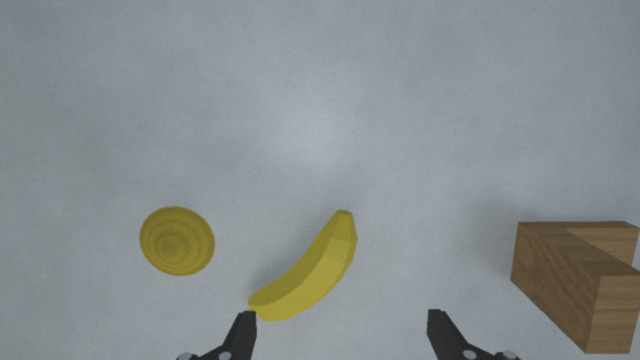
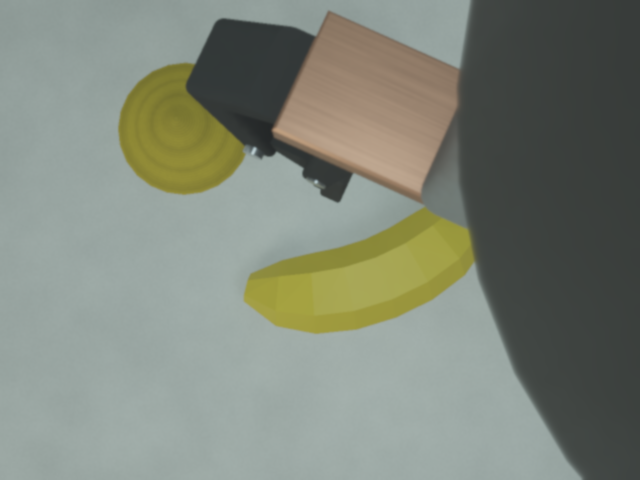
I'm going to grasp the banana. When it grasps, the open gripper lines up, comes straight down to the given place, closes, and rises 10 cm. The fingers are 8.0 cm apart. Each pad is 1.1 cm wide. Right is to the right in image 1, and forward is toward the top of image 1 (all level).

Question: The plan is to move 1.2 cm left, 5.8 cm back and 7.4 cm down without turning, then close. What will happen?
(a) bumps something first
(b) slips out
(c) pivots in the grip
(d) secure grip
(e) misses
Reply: e
